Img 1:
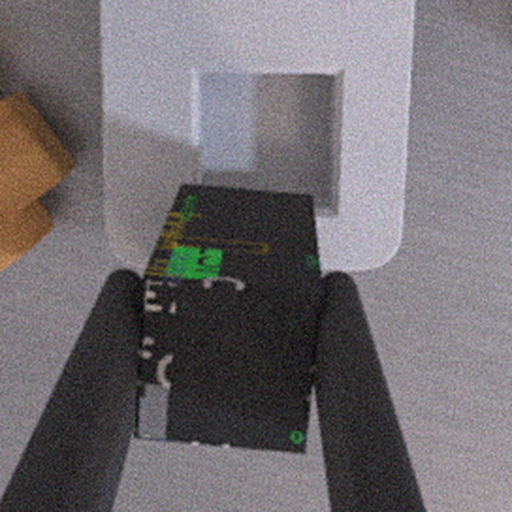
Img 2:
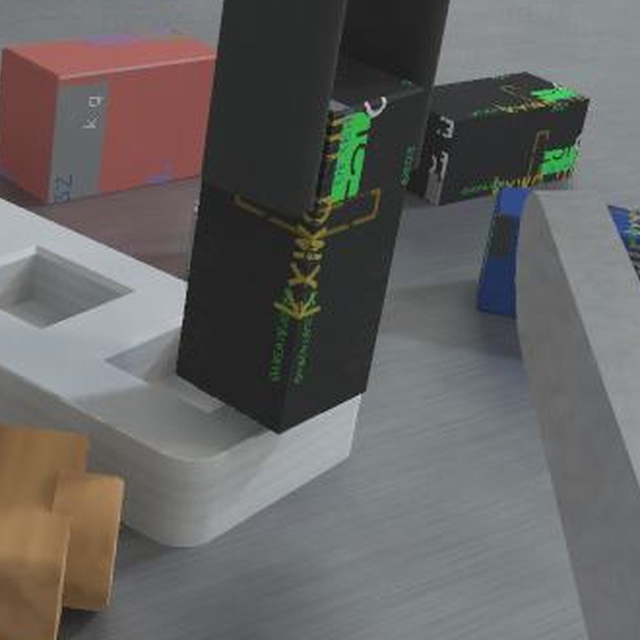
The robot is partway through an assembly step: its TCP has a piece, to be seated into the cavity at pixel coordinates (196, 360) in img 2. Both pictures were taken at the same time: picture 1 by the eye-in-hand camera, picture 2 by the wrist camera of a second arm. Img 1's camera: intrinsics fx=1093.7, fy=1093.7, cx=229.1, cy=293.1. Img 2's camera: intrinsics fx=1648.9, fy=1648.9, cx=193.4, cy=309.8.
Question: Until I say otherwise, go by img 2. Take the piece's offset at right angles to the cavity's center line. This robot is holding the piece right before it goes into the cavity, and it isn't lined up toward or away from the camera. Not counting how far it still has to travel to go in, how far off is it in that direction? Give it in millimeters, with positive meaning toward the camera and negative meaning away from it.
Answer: +14 mm
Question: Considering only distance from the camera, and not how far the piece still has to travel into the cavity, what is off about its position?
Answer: It is too close to the camera
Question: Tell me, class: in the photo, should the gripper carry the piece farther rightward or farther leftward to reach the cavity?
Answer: It should carry it farther leftward.
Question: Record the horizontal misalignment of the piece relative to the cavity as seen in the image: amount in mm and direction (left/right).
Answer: 13 mm right
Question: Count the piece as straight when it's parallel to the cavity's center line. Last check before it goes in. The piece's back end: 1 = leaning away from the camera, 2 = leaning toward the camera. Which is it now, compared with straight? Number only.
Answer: 2
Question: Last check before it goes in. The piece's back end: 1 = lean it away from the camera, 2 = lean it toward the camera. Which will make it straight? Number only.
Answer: 1
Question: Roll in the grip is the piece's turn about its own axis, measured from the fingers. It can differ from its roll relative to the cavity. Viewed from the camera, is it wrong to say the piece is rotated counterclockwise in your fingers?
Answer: Yes
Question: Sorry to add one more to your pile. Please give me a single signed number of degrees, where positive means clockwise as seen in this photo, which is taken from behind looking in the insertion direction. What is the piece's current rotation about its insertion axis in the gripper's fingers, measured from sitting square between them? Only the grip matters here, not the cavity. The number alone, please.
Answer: 4.1
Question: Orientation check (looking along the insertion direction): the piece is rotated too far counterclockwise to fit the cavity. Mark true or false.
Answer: False
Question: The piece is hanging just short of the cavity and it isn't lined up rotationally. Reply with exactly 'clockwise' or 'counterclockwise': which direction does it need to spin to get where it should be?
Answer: counterclockwise
